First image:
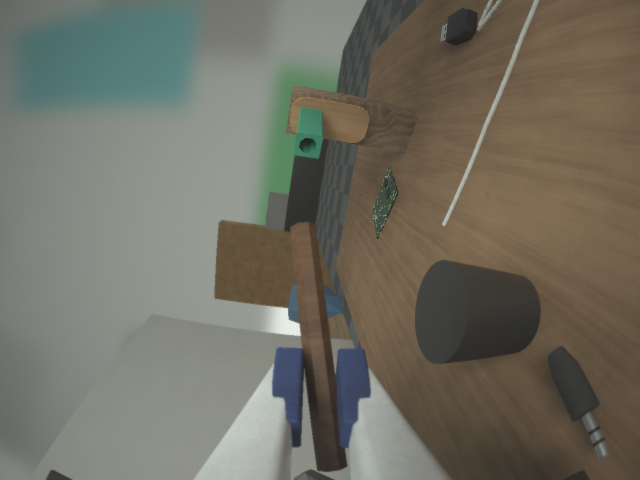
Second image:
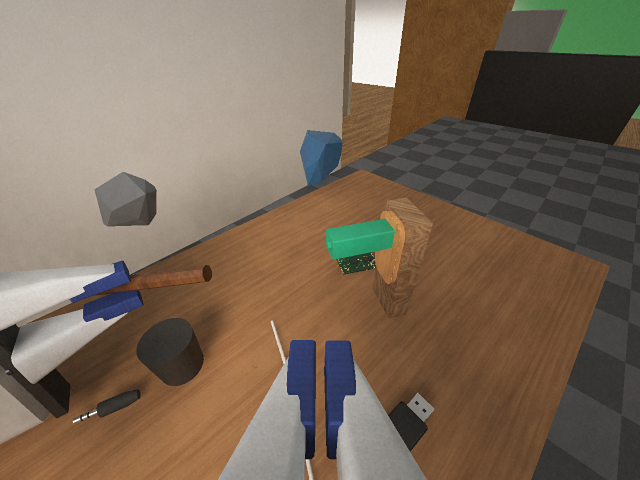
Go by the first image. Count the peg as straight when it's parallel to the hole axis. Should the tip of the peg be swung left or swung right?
It should be swung right.
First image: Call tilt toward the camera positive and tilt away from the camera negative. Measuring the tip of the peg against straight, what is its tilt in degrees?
+18°
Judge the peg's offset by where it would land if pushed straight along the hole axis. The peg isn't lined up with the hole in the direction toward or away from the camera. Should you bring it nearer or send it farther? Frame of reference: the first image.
Farther
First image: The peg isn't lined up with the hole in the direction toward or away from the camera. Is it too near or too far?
Too near
